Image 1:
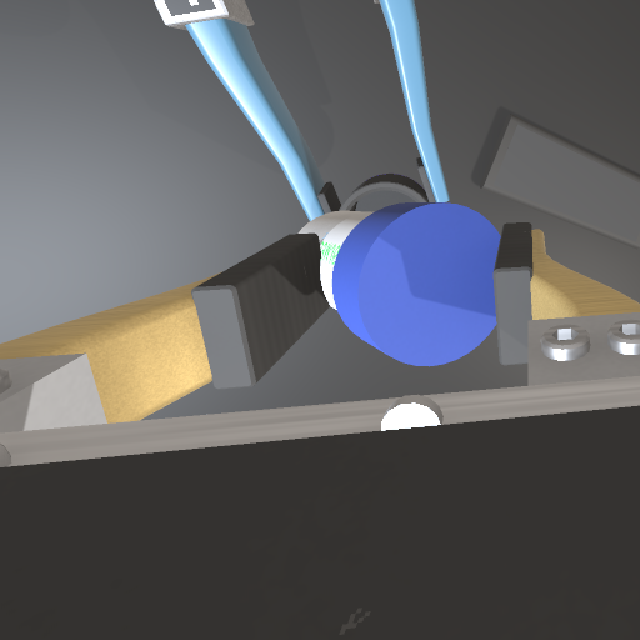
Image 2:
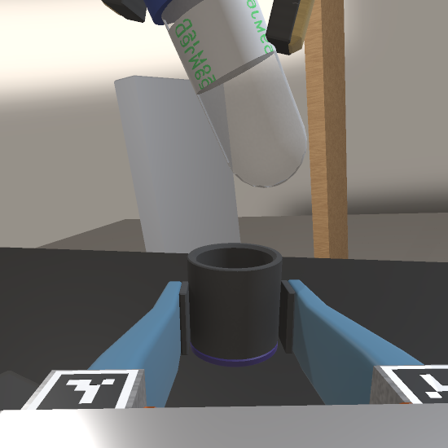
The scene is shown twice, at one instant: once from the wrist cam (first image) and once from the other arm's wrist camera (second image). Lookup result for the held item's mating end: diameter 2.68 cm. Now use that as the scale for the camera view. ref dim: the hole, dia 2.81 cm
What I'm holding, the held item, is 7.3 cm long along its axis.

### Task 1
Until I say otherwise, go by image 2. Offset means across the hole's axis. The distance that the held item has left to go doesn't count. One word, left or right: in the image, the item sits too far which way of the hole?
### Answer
right
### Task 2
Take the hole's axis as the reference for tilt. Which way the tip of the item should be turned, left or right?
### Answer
It should be turned to the left.
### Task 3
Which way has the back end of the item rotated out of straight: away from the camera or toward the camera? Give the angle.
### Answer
Toward the camera, 3°
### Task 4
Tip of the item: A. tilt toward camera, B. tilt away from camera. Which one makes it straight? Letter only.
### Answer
A
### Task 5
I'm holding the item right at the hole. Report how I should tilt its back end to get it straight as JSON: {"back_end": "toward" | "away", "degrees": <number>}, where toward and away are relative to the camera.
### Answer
{"back_end": "away", "degrees": 3}
